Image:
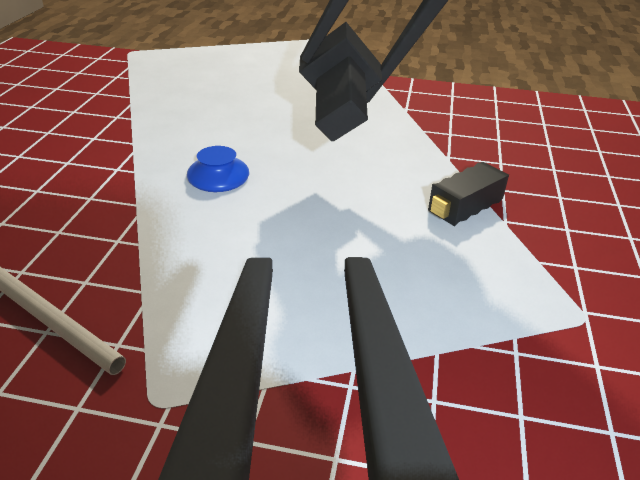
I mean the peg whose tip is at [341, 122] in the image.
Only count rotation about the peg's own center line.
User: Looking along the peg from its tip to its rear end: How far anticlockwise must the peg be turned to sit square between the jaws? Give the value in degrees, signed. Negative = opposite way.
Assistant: 14
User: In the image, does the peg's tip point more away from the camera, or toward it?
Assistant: Toward
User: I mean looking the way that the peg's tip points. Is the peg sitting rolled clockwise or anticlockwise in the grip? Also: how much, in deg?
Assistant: Anticlockwise, 14°
